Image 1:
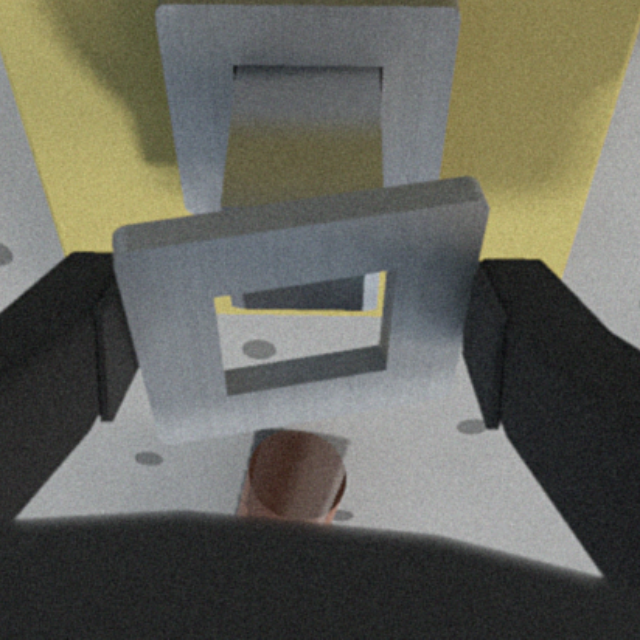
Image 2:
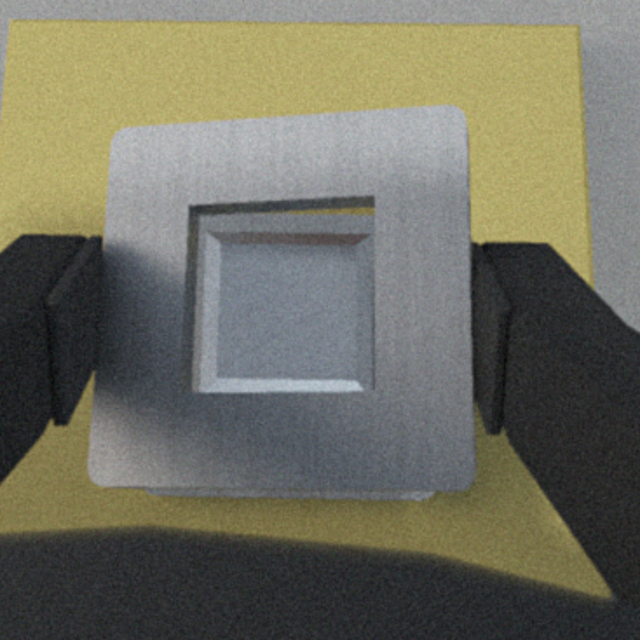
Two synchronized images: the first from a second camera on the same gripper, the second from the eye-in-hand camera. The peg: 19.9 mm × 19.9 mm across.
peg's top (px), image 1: (302, 272)
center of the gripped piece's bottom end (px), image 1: (300, 310)
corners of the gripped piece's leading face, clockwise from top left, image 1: (108, 225), (480, 171), (442, 372), (157, 420)
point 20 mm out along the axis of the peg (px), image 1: (297, 407)
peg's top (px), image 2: (287, 310)
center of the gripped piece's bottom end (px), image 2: (286, 302)
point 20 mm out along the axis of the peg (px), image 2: (283, 270)
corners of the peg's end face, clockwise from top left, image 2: (220, 243), (356, 245), (356, 380), (216, 378)
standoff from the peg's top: 0.0063 m
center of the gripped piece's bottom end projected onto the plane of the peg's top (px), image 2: (287, 313)
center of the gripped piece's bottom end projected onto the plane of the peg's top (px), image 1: (302, 271)

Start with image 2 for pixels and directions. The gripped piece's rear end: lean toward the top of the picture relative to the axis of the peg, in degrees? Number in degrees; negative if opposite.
1

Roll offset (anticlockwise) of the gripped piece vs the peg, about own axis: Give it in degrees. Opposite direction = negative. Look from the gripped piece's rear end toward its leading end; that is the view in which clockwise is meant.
0

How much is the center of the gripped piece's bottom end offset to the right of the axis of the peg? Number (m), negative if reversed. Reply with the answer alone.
0.0000

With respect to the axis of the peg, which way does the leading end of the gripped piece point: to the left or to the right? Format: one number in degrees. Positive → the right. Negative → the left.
12

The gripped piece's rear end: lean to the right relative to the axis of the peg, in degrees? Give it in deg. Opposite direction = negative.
-12
